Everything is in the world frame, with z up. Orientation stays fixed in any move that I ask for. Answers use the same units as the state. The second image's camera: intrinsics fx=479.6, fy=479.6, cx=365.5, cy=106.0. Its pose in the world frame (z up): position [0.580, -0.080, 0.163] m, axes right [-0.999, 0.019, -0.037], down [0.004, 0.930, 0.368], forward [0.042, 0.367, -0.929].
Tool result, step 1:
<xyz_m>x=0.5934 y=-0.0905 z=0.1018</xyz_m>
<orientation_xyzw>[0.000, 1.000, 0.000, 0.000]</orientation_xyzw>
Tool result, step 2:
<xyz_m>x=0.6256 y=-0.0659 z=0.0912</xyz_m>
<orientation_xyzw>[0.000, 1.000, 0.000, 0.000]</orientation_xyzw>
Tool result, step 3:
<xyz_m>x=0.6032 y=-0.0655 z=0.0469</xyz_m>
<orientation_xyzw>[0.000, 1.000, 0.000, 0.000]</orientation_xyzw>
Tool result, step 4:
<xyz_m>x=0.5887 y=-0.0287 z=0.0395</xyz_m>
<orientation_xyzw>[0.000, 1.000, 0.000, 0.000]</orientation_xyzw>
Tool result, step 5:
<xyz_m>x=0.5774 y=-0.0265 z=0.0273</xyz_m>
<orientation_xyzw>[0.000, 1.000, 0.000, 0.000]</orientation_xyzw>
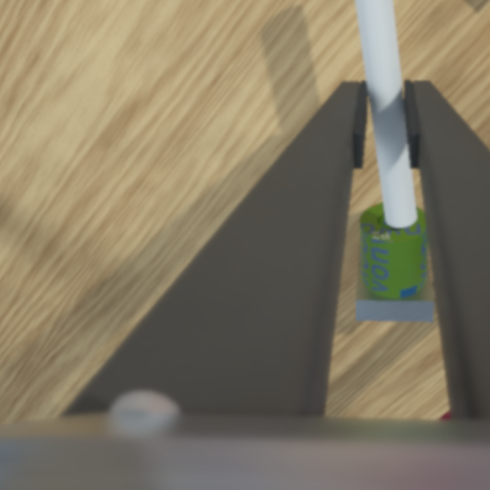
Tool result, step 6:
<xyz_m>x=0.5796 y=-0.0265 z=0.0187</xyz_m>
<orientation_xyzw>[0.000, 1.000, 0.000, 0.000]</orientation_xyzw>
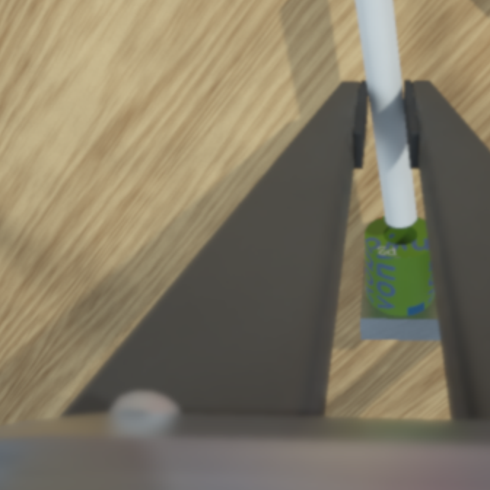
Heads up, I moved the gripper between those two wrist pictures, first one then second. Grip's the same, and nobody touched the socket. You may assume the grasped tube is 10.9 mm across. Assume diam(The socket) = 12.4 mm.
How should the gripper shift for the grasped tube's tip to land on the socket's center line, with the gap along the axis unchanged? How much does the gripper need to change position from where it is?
x=0.0001 y=0.0000 z=-0.0033
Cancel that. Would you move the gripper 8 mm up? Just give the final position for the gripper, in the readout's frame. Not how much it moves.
x=0.5796 y=-0.0265 z=0.0267
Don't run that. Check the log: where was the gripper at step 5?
x=0.5774 y=-0.0265 z=0.0273
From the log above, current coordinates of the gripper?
x=0.5796 y=-0.0265 z=0.0187
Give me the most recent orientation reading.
[0.000, 1.000, 0.000, 0.000]
